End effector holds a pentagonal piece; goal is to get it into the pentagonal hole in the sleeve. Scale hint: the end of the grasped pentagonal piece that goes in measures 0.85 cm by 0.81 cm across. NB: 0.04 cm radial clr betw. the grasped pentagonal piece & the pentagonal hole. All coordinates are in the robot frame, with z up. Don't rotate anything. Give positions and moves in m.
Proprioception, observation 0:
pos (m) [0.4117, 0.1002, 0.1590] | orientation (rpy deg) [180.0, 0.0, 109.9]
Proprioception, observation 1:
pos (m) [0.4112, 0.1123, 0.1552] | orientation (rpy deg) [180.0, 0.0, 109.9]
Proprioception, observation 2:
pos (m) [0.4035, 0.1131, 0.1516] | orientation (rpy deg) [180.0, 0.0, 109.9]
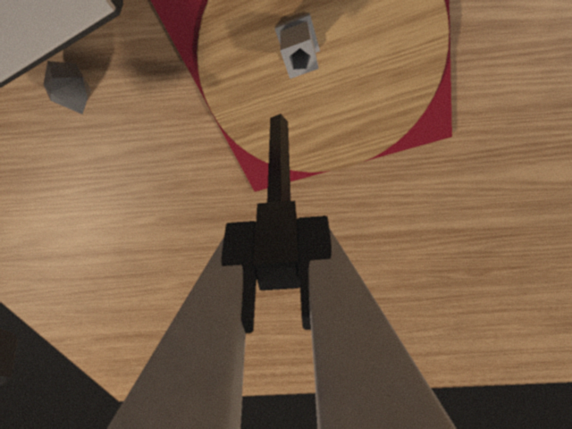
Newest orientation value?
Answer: [180.0, 0.0, 109.9]
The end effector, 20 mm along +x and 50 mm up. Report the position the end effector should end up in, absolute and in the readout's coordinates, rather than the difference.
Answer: [0.4235, 0.1131, 0.2016]
